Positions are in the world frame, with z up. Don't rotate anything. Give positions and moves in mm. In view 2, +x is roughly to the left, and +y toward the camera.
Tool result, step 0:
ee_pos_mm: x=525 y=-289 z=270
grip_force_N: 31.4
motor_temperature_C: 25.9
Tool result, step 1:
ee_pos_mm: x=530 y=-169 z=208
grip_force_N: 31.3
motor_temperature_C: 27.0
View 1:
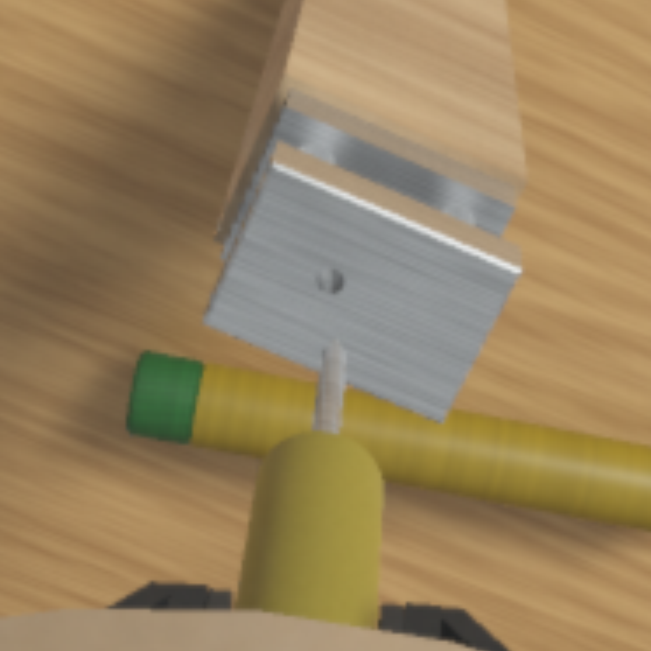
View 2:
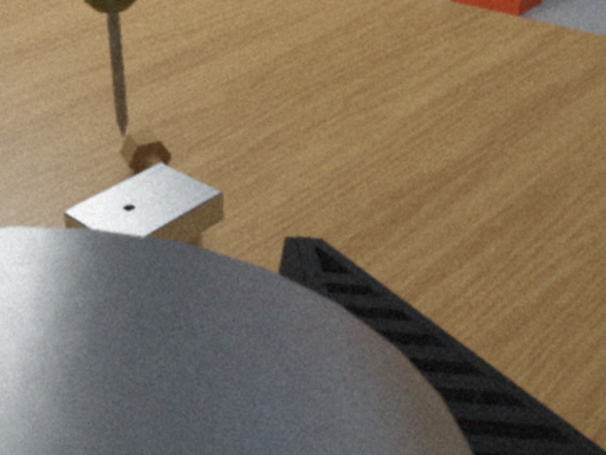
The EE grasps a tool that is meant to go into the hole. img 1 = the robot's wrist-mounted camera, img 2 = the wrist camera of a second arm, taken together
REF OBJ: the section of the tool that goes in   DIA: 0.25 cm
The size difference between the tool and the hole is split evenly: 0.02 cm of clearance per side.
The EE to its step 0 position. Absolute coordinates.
x=525 y=-289 z=270

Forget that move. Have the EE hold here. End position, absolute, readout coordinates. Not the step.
x=530 y=-169 z=208

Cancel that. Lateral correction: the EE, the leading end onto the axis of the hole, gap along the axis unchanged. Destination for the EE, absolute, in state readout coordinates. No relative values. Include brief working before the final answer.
Now at x=530 y=-169 z=208
Move by x=0 y=1 z=0
x: 530 + 0 = 530
y: -169 + 1 = -168
z: 208 + 0 = 208
Answer: x=530 y=-168 z=208
